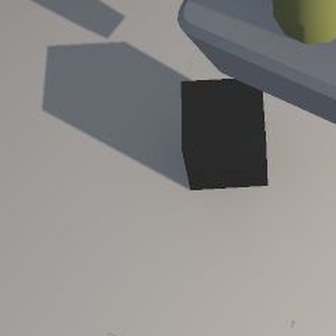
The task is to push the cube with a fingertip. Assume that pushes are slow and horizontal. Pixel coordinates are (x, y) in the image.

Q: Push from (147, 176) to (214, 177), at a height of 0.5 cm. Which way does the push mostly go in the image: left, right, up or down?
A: right

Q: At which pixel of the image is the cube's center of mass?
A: (225, 134)

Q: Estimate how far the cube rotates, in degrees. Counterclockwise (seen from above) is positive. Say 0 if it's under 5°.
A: 46
